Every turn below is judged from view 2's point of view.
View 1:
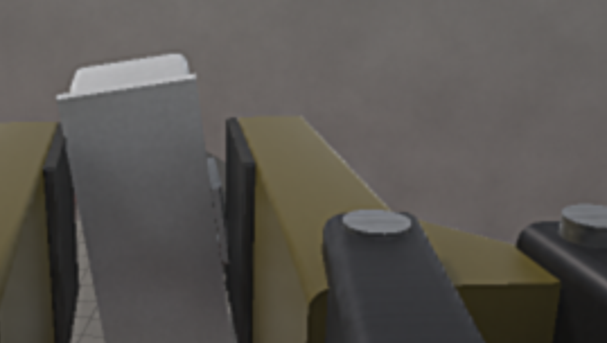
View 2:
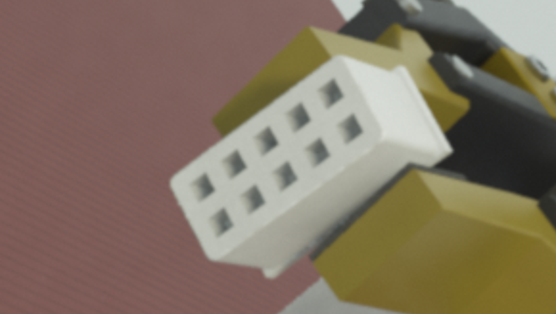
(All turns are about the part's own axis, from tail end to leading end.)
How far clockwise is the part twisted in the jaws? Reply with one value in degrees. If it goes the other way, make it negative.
+7.5
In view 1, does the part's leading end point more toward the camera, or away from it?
Away
